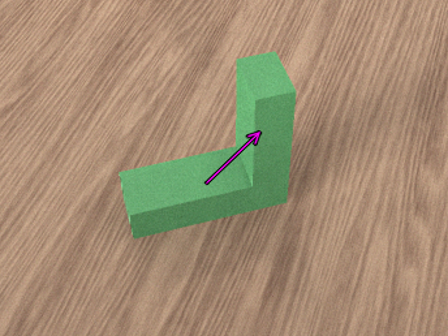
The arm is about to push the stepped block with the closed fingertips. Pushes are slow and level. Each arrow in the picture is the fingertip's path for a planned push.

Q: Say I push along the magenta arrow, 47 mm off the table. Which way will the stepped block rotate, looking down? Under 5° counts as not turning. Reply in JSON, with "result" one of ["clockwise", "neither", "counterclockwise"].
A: {"result": "counterclockwise"}
